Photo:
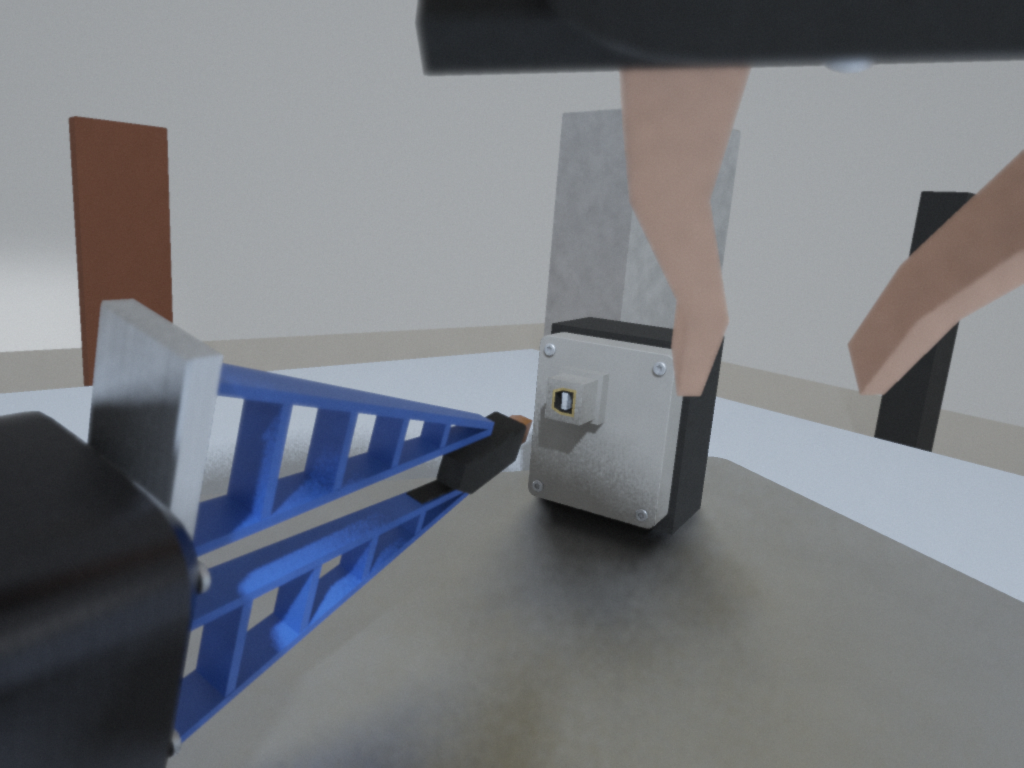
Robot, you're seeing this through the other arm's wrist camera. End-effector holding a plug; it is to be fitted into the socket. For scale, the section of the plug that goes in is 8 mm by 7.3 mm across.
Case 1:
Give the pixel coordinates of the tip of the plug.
(519, 426)
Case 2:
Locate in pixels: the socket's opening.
(563, 401)
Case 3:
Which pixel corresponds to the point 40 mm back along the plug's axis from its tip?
(465, 463)
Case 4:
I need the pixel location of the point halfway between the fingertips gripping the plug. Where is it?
(475, 453)
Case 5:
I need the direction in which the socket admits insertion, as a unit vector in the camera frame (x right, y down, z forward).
[0.53, -0.15, 0.84]
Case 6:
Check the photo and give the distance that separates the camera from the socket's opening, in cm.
28.4 cm
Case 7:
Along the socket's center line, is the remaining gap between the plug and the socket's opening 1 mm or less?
no
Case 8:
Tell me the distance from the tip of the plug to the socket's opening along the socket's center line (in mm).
41.5 mm
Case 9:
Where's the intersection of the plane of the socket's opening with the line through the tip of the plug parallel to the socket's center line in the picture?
(575, 404)
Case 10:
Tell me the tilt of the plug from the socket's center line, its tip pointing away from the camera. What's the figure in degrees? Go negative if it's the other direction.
6
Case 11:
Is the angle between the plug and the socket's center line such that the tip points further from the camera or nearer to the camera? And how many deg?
further, 6°
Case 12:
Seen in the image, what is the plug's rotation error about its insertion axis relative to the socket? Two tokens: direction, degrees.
clockwise 14
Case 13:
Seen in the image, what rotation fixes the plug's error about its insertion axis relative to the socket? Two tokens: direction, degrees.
anticlockwise 14
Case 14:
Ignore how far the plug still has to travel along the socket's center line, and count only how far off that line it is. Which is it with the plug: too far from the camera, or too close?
Too close to the camera, 4.4 mm.
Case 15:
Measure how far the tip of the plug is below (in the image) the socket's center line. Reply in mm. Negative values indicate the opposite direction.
2.8
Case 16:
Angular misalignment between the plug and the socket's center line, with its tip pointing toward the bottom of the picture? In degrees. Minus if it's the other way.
-6
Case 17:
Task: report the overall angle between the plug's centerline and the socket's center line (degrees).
8°
